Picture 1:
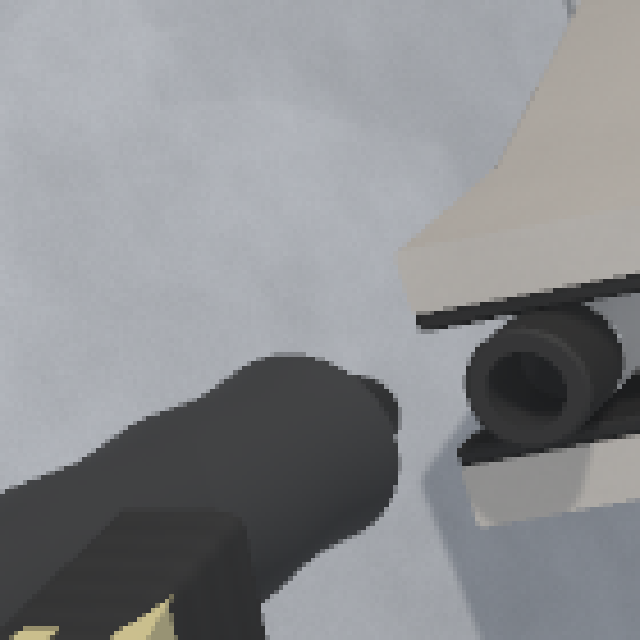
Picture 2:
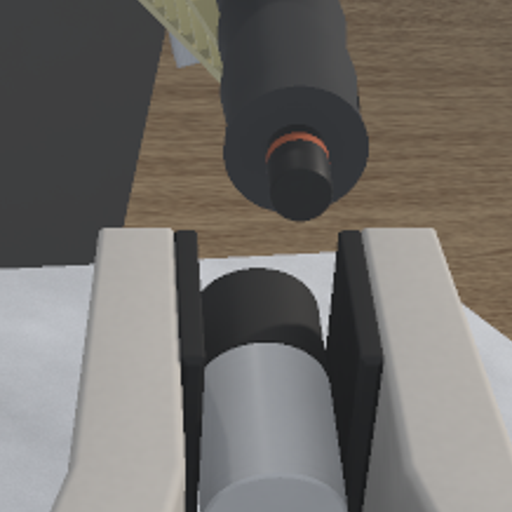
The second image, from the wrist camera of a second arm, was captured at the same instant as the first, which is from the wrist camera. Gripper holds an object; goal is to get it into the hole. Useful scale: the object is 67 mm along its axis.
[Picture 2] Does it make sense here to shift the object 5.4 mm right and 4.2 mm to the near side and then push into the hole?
Not yet. That move goes the wrong way. Tilt the object's back end 6 deg to the near side, pivoting on its tip. Shift the object 5.4 mm left and 4.2 mm to the near side. Then push it straight in.
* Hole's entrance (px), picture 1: (526, 390)
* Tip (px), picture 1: (364, 412)
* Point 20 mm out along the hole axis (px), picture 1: (436, 473)
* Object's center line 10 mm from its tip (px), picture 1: (291, 457)
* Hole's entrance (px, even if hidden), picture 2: (253, 315)
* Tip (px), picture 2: (301, 195)
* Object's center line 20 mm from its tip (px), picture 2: (289, 96)
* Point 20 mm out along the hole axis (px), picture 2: (239, 175)
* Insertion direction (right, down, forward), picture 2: [0.00, 0.66, -0.75]
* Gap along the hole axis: 21.3 mm
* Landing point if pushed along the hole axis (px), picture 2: (322, 345)
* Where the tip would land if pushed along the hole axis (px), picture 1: (469, 330)
